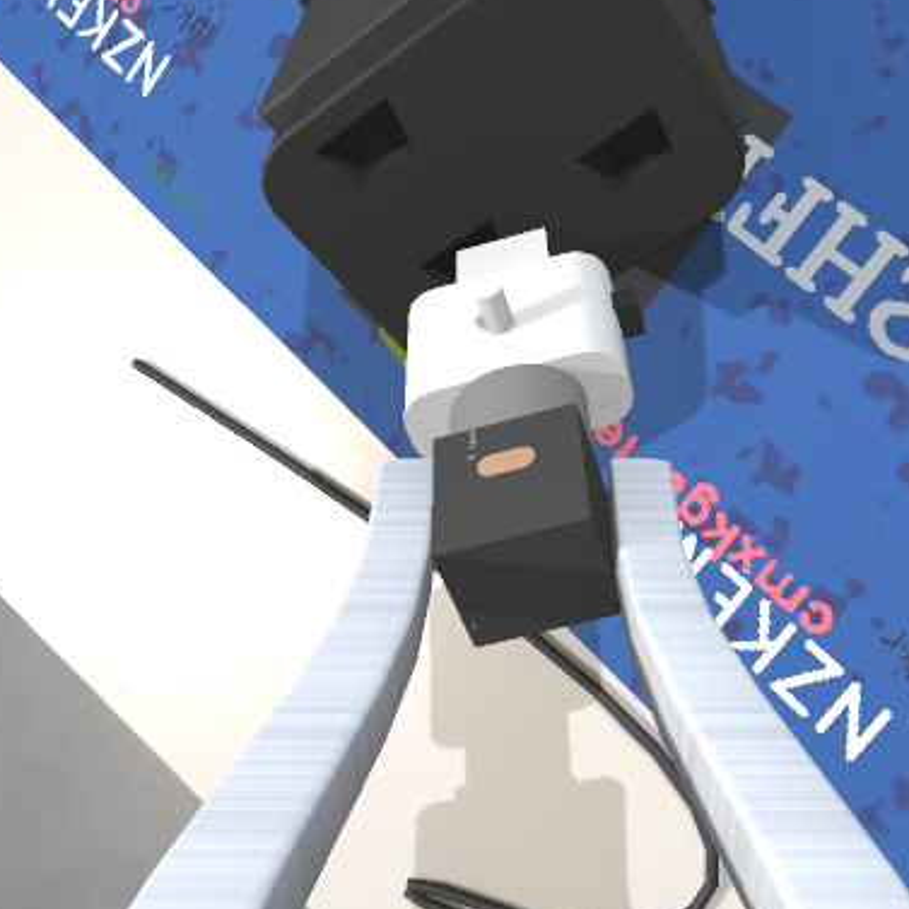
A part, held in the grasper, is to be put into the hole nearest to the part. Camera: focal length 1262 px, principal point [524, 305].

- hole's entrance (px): [470, 262]
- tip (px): [508, 260]
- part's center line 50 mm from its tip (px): [522, 465]
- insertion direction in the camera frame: [0.00, -0.51, 0.86]
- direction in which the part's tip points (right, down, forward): [-0.05, -0.57, 0.82]
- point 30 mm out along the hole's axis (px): [463, 359]
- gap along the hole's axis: 6 mm
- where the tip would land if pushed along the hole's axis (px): [508, 244]
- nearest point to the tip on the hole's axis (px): [469, 278]
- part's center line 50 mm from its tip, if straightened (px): [504, 444]
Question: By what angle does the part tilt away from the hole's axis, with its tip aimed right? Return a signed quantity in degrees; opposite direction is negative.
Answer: -3
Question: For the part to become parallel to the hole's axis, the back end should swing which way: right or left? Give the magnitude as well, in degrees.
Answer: left, 3 degrees
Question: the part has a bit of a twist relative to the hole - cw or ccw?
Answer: cw
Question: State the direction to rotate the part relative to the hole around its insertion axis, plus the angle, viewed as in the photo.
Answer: counterclockwise, 21°
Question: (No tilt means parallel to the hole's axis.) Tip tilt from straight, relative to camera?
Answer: 4° toward the camera.
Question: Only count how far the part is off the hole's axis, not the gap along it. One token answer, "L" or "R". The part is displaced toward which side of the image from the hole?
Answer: R
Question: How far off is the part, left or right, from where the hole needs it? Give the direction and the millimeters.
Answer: 6 mm right
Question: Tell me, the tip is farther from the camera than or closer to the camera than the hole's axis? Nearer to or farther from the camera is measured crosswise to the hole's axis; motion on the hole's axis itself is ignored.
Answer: closer
